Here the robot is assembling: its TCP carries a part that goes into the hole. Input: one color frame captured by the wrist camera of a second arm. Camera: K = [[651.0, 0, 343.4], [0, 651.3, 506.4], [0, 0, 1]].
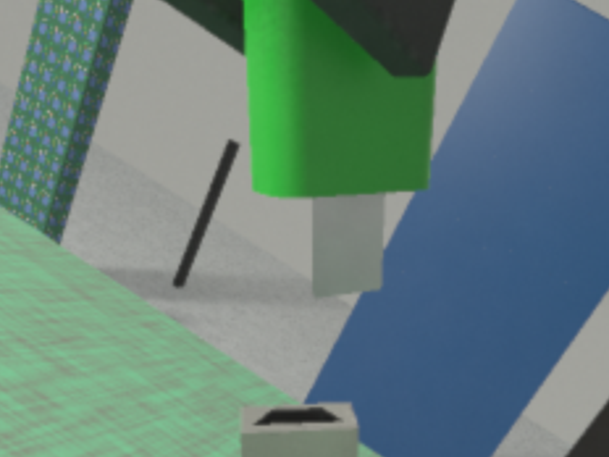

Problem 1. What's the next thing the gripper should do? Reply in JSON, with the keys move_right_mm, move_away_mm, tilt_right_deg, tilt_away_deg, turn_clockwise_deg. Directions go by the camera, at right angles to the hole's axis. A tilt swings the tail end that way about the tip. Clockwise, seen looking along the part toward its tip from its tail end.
{"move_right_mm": -7.2, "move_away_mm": -0.4, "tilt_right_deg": 0, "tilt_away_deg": 0, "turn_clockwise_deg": 23}
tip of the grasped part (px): [341, 291]
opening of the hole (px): [297, 415]
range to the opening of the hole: 11.2 cm
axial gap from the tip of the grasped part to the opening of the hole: 20.6 mm
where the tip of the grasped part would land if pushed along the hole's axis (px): [340, 414]
